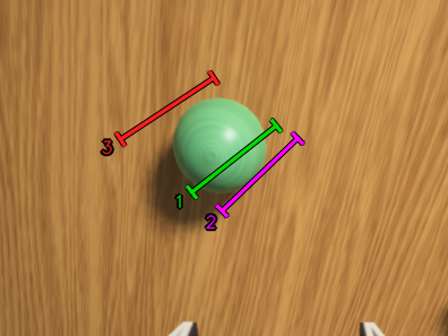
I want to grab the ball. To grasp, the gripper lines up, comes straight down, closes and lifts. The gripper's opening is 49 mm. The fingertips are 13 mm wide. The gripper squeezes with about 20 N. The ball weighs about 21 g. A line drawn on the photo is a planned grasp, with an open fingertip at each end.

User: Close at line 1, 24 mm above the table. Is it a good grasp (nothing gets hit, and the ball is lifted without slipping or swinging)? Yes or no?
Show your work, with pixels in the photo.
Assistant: Open fingertips: (191, 192) and (276, 125)
Way in: clear.
The fingers overlap it by 16 mm from their tips.
Width at the pads: 39 mm
Once gripped, the pads press on it about 15° from head-on.
Weight: about 21 g
Center of mass: (220, 146), 7 mm horizontally from the middle of where it's gripped
The pads can hold that.
Answer: Yes
